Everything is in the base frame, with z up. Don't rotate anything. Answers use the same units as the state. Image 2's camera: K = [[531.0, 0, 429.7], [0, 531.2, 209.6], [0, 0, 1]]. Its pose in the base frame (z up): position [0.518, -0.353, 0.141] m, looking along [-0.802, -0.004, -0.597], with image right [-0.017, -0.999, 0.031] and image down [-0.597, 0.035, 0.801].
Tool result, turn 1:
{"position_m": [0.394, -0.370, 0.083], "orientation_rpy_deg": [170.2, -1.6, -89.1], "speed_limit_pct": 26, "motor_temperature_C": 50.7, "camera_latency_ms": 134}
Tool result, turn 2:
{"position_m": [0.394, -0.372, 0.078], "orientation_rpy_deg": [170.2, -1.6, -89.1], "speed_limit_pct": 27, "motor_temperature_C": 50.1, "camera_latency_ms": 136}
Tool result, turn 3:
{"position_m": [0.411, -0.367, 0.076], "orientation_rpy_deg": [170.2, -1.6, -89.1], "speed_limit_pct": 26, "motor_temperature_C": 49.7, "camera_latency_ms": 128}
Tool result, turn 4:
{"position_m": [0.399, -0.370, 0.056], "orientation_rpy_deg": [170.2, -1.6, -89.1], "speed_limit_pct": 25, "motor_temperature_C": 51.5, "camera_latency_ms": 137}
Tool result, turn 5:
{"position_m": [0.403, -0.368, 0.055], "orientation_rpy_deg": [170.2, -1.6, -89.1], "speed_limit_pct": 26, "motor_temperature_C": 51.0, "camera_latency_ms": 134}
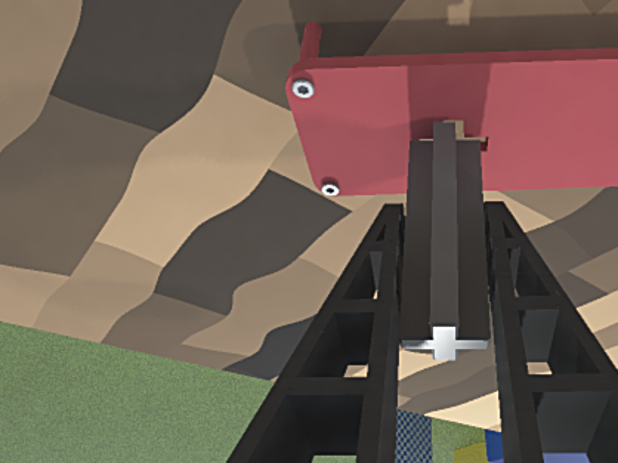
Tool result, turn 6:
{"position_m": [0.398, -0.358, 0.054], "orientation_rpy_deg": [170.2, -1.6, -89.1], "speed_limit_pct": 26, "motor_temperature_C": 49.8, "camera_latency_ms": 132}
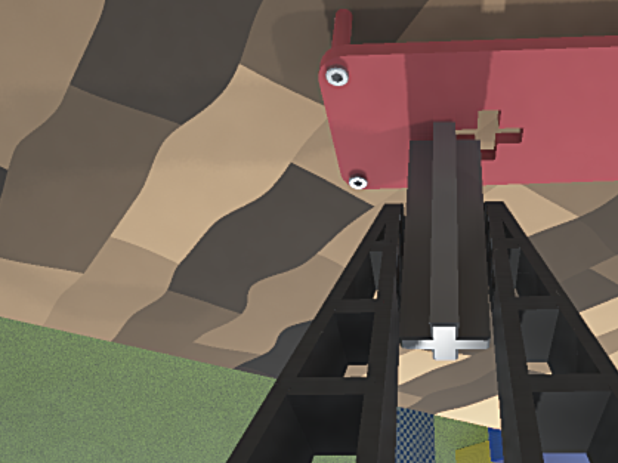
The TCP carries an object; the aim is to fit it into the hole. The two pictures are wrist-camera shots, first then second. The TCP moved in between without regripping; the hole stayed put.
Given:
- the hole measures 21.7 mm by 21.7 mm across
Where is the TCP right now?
[0.398, -0.358, 0.054]
